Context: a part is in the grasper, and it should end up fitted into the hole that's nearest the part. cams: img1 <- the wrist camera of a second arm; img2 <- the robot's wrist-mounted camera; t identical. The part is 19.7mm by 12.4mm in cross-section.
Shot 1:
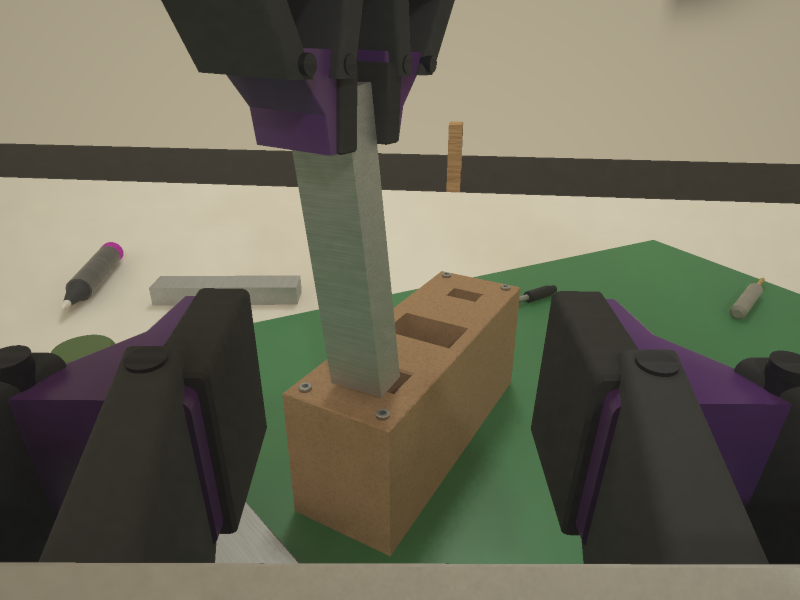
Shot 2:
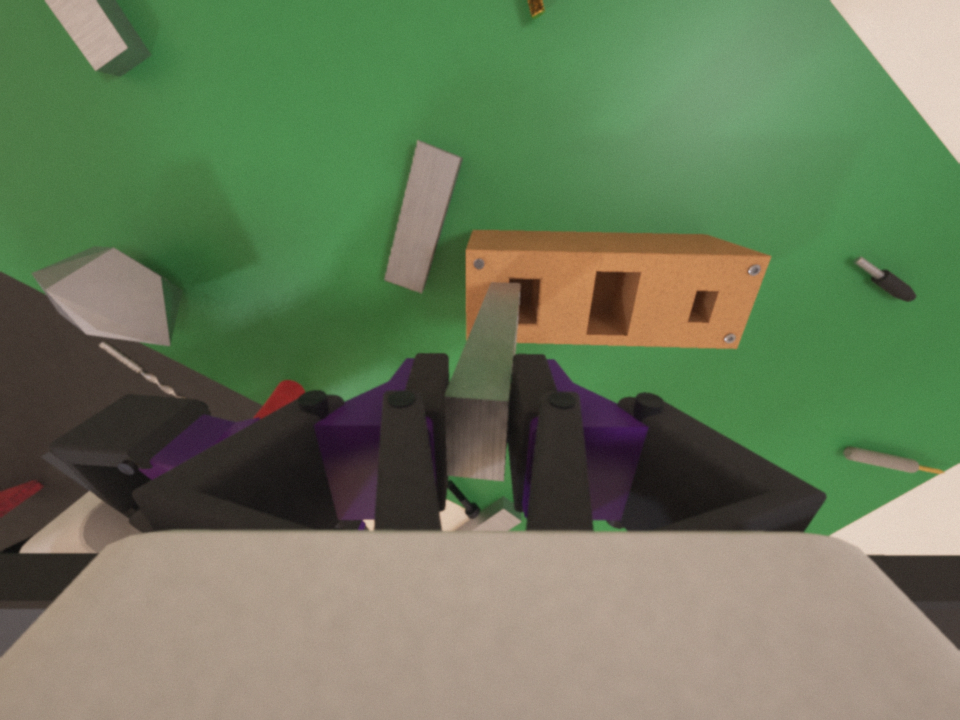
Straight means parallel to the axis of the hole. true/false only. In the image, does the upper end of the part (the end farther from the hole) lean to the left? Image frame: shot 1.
true

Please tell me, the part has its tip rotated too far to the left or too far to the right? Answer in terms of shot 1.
Too far to the right.

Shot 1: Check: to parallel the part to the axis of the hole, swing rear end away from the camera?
Yes

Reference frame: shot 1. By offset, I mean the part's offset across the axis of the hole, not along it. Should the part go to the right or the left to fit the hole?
It should go to the right.

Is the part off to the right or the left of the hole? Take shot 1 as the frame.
It's off to the left.

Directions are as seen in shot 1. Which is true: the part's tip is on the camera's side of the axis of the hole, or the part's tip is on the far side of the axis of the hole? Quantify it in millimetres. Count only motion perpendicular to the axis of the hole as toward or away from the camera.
Camera's side, 7.2 mm
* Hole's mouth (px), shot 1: (377, 374)
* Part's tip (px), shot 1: (365, 379)
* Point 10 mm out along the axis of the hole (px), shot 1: (376, 350)
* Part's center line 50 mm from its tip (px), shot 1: (347, 243)
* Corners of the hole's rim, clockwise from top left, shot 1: (342, 375), (362, 358), (411, 373), (392, 392)
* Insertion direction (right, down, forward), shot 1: [0.00, 0.90, 0.43]
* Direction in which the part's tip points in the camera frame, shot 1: [0.08, 0.88, 0.47]
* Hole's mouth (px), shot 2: (523, 302)
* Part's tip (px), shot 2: (504, 305)
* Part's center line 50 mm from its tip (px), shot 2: (494, 352)
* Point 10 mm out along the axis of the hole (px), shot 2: (524, 310)
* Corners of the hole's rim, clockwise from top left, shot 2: (509, 278), (540, 279), (536, 324), (507, 324)
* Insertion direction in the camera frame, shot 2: [0.04, -0.47, 0.88]
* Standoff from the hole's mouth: 2.7 mm
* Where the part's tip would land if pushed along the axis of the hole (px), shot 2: (504, 303)
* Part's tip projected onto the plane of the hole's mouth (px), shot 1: (366, 386)
